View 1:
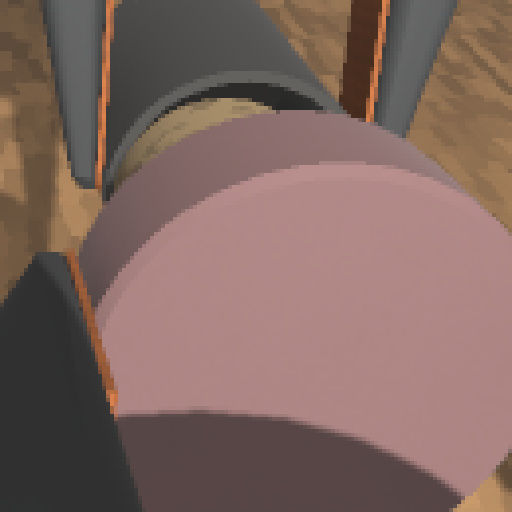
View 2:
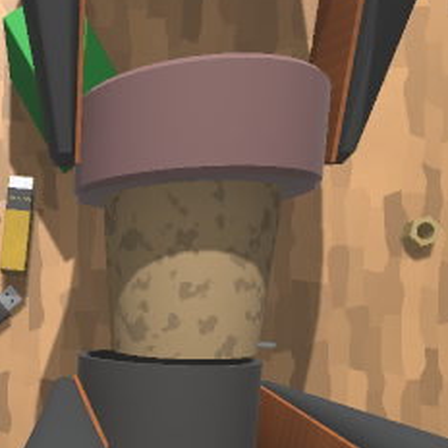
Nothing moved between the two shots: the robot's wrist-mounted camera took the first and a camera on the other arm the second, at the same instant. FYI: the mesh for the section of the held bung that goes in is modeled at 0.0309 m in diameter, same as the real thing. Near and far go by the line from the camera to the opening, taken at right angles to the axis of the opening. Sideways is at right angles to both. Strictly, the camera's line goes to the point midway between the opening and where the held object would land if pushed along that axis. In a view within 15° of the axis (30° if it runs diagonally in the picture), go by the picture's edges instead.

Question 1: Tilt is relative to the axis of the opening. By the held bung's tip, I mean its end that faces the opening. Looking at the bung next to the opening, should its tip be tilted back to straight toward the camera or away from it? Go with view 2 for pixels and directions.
Its tip should be tilted back toward the camera.
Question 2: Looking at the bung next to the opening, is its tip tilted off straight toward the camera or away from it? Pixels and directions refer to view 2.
Its tip is tilted off away from the camera.
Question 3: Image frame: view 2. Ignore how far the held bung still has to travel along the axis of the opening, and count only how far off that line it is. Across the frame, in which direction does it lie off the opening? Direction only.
right
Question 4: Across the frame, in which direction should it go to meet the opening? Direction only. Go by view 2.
left
